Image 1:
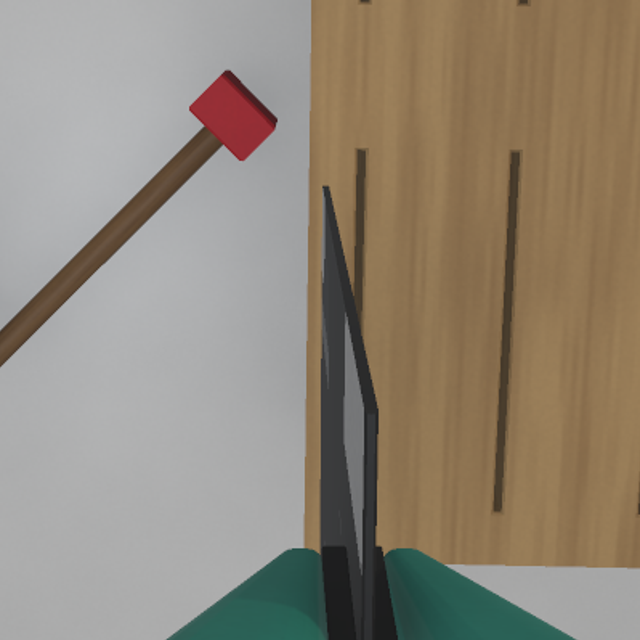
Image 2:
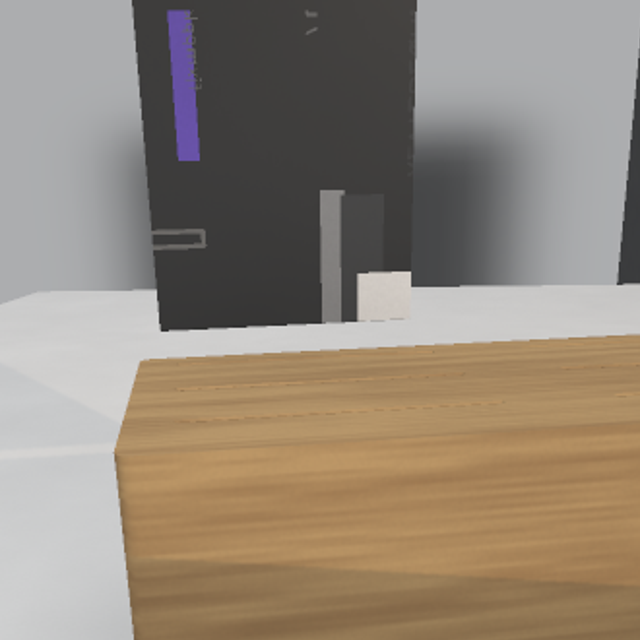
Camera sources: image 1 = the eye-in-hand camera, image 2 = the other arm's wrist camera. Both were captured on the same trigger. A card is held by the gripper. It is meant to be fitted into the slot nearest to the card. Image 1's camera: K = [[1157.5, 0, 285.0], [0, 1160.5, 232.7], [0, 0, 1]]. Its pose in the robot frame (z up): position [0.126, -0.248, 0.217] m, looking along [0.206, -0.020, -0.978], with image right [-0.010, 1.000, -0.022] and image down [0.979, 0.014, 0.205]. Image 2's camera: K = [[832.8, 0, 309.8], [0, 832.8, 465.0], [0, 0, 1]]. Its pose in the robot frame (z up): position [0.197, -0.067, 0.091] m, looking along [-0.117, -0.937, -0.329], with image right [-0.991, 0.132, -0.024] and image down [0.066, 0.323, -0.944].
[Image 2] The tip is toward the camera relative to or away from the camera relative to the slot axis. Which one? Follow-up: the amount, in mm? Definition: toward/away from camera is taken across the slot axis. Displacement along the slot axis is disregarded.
away, 4.3 mm

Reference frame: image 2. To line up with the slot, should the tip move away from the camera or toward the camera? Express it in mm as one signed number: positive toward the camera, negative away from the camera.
4.3

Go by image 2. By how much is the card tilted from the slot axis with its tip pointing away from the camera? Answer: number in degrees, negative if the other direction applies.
1

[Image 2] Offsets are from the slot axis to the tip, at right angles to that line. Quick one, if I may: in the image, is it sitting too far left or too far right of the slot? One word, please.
left

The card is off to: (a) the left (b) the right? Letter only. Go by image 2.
a

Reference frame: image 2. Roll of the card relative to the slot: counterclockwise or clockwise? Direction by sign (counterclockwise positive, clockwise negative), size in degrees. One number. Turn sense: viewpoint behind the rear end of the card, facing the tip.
1
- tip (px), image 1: (324, 375)
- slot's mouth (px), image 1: (357, 336)
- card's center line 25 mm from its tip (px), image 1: (331, 443)
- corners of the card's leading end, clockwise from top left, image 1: (322, 195), (328, 195), (326, 543), (319, 543)
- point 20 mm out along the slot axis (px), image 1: (363, 382)
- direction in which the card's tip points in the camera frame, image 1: [0.00, -0.21, 0.98]
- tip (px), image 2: (287, 325)
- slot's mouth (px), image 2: (308, 358)
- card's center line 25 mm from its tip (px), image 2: (283, 203)
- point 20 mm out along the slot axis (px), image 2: (306, 261)
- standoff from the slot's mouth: 6.4 mm
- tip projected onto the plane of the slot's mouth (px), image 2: (288, 354)
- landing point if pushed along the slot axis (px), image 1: (323, 360)

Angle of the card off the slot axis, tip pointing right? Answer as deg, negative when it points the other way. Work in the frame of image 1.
-1

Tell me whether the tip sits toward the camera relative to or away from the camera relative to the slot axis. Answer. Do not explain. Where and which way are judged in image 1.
away

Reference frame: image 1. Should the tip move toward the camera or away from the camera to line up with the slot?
toward
